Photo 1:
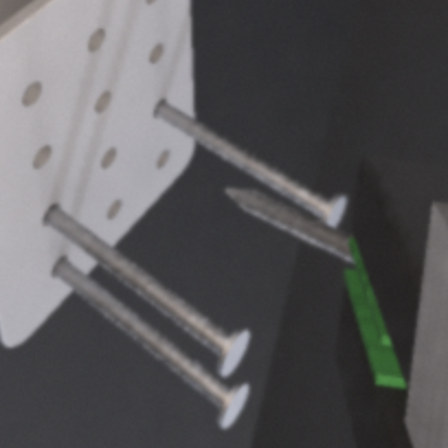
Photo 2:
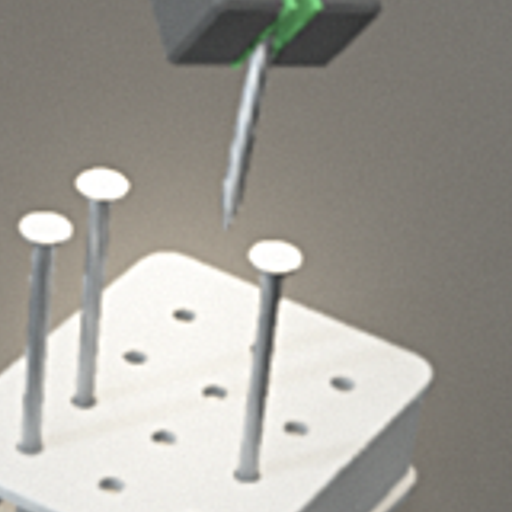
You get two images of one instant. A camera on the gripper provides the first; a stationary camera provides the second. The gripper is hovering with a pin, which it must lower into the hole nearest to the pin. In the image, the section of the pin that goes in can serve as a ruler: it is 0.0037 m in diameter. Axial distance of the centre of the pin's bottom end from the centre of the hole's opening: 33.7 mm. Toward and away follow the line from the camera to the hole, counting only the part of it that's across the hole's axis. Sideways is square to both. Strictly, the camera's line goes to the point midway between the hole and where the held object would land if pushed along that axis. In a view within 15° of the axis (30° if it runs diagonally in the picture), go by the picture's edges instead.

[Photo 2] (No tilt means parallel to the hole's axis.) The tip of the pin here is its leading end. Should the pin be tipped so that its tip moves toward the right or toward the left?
Its tip should move toward the right.

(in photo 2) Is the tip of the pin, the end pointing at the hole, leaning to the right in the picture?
No

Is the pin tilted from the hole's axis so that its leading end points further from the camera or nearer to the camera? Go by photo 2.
Nearer

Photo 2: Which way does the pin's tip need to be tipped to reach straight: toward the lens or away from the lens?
Away from the lens, by 14°.

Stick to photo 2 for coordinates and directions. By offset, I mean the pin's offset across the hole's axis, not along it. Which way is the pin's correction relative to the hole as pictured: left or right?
Right

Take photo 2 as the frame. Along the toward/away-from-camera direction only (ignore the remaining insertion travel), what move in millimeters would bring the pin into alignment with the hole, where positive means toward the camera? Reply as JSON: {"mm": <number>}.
{"mm": 2.4}

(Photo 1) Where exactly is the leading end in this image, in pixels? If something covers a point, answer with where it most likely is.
x=226, y=189

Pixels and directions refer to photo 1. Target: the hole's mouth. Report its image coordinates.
x=103, y=102

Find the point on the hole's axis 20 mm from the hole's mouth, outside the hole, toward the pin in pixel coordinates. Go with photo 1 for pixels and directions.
x=177, y=149

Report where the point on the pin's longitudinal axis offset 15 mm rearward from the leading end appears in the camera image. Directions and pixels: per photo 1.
x=291, y=219

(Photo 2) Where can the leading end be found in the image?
x=225, y=230

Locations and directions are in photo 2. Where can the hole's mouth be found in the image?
x=214, y=392

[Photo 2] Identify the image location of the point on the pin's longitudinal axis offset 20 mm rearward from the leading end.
x=247, y=123

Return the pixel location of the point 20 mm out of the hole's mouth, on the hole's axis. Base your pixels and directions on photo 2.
x=225, y=302

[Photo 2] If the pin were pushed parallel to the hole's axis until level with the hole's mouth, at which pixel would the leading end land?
x=207, y=383

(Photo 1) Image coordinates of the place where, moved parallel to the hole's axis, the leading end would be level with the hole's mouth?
x=94, y=104

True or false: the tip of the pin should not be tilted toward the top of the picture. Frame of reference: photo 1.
False

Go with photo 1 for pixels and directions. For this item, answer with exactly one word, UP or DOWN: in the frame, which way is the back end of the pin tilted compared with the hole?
UP
